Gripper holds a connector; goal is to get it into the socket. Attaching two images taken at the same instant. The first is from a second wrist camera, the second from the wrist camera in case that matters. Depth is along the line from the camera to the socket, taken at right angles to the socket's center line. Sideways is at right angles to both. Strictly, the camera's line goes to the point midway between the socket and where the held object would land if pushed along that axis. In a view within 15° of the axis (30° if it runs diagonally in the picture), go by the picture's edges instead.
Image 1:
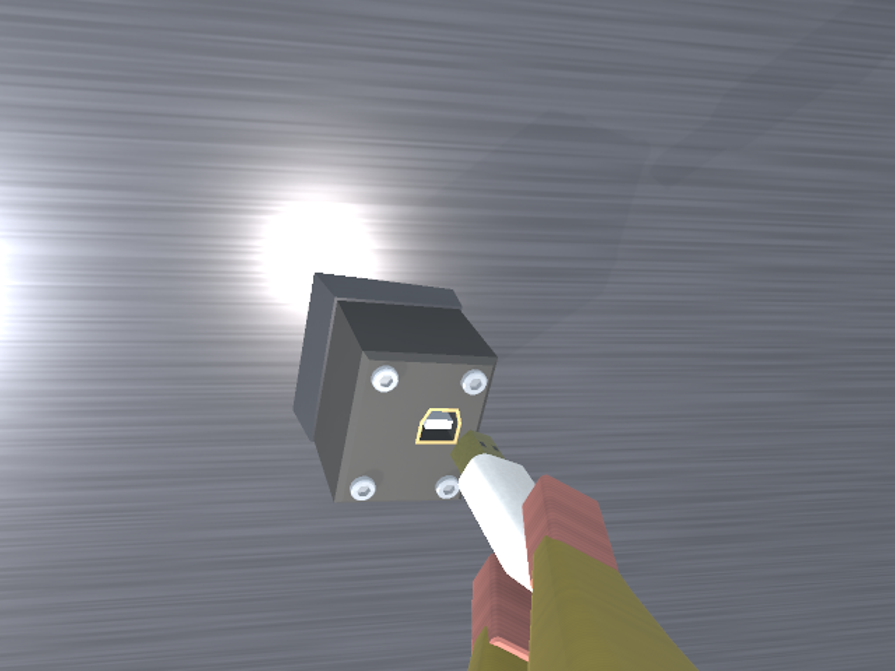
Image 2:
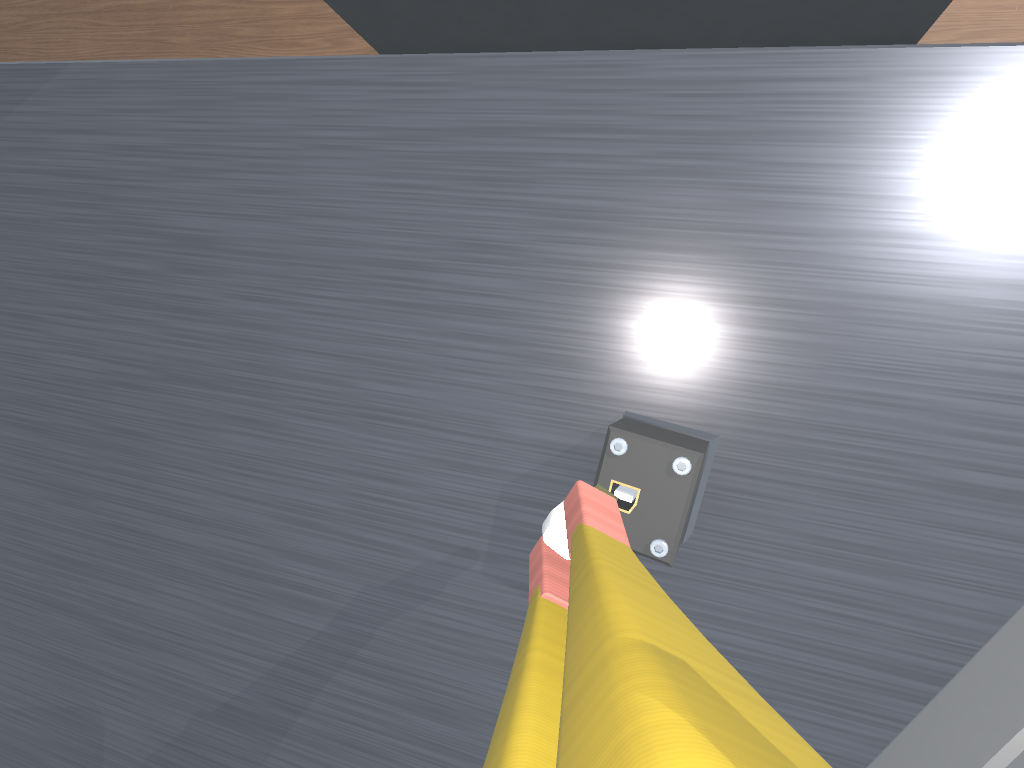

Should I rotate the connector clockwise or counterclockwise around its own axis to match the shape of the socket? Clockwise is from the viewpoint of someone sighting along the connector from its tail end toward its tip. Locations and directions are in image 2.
counterclockwise
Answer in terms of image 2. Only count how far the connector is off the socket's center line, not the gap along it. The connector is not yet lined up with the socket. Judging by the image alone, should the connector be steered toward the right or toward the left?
Toward the right
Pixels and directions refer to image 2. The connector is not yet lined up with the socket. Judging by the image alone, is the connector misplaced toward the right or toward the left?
Toward the left
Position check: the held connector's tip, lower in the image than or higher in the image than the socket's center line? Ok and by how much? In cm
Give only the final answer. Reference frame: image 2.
0.1 cm higher
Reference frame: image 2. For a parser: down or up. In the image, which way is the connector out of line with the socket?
up
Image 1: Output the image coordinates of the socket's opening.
(440, 426)
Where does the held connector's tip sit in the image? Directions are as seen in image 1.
(471, 445)
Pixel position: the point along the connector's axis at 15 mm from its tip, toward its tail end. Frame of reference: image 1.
(496, 485)
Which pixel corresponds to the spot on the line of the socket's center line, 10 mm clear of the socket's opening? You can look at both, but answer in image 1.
(453, 450)
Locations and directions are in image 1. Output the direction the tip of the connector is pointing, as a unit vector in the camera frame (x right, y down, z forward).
[-0.31, -0.43, 0.84]
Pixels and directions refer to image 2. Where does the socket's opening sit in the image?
(622, 497)
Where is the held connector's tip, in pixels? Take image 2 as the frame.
(602, 499)
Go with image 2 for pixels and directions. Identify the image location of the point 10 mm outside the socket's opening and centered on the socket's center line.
(616, 504)
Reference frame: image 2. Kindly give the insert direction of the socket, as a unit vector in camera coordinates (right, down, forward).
[0.39, -0.05, 0.92]
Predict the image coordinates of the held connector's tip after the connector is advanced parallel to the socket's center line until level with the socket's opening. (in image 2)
(608, 493)
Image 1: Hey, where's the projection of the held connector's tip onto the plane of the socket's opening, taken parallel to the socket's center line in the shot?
(459, 425)
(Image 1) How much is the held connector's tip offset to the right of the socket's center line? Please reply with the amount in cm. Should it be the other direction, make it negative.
0.4
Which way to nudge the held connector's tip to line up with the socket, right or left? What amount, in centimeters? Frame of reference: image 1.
0.4 cm left
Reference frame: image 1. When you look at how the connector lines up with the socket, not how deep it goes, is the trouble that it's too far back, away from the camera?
Yes
